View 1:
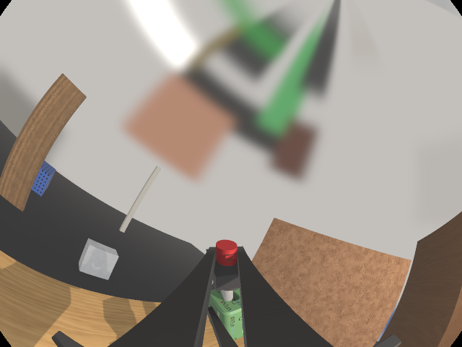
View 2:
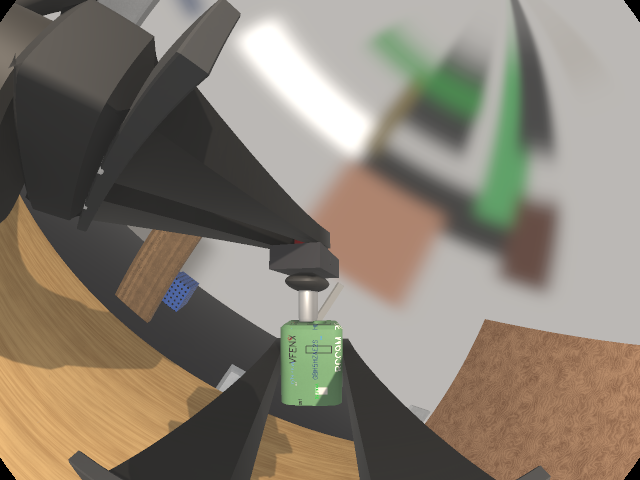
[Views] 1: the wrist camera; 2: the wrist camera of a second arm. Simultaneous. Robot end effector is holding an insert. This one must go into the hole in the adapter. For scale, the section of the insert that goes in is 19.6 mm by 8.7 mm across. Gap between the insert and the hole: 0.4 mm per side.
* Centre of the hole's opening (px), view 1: [230, 294]
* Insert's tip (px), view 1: [226, 295]
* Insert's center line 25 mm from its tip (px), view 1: [226, 275]
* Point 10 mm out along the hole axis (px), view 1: [230, 286]
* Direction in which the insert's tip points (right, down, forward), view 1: [0.00, 1.00, -0.02]
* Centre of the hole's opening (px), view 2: [317, 322]
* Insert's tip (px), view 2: [308, 320]
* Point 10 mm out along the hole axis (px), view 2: [317, 306]
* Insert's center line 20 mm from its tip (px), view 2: [308, 288]
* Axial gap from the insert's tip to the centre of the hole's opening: 1.0 mm
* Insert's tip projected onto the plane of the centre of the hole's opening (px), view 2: [308, 322]
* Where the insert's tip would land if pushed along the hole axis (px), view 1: [226, 296]
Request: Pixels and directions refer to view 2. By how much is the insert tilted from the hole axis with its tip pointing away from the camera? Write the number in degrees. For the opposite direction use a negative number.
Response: -0.2
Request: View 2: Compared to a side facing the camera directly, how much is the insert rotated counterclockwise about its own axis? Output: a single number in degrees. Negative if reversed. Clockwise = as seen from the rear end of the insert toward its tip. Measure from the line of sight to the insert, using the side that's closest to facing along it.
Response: -17.7
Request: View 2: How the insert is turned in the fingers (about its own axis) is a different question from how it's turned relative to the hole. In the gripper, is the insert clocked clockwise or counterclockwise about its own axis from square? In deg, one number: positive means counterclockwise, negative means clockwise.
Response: 14.7
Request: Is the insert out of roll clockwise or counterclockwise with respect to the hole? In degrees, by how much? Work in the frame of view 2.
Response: 15.0 degrees clockwise
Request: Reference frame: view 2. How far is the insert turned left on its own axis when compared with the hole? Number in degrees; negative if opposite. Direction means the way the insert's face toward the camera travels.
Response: 15.0
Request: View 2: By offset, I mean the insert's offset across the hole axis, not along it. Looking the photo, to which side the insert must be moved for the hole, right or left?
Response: Right
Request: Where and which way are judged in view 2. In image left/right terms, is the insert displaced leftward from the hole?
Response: Yes
